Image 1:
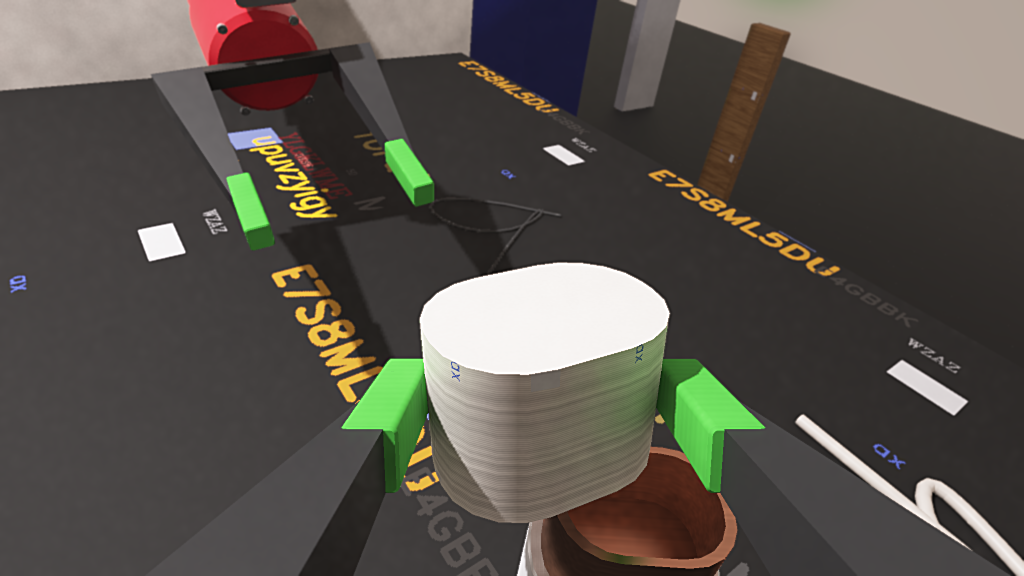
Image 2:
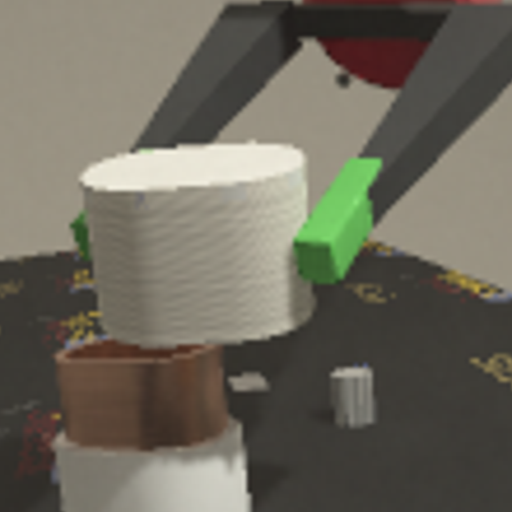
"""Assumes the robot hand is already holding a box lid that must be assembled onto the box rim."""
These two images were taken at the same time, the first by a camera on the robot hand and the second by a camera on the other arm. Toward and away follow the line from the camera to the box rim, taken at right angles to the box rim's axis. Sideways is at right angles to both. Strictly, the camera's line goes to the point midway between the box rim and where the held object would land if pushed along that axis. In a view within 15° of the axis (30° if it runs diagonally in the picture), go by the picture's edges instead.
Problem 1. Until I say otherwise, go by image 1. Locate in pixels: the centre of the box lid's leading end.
(541,444)

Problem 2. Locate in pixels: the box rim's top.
(644,500)

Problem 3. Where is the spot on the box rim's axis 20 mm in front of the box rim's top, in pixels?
(667,445)

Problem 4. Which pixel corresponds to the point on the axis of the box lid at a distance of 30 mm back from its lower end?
(545,330)

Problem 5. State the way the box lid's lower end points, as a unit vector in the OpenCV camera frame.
[0.00, 0.89, 0.45]

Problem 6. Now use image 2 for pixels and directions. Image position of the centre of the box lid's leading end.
(207,312)

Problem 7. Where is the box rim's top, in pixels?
(136,348)

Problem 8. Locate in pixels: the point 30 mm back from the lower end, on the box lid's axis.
(194,185)

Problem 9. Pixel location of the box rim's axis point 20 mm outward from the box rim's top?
(126,268)

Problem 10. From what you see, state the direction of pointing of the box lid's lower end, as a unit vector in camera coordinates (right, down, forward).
[0.09, 0.85, 0.51]

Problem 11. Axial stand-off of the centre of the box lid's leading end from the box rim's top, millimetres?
9.8 mm

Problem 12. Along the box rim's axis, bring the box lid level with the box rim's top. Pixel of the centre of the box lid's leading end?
(211,354)

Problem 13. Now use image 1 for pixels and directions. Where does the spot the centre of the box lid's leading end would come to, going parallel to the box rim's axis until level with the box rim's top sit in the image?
(536,471)

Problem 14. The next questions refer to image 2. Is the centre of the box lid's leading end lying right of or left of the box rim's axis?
Right

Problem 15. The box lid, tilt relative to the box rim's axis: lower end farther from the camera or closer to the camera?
Farther

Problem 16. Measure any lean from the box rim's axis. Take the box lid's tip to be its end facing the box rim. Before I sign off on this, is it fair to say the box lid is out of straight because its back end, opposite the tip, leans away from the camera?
No

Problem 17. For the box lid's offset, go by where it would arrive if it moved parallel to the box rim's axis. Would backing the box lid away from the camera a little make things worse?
No

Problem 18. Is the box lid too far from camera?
No

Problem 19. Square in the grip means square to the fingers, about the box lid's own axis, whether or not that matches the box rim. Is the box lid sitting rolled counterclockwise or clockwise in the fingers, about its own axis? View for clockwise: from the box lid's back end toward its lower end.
Counterclockwise

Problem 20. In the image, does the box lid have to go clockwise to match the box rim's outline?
Yes.

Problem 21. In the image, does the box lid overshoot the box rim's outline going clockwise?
No.

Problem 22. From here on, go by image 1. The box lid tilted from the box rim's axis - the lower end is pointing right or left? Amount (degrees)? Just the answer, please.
Right, 9°

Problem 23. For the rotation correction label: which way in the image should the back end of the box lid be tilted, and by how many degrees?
Right, 9°
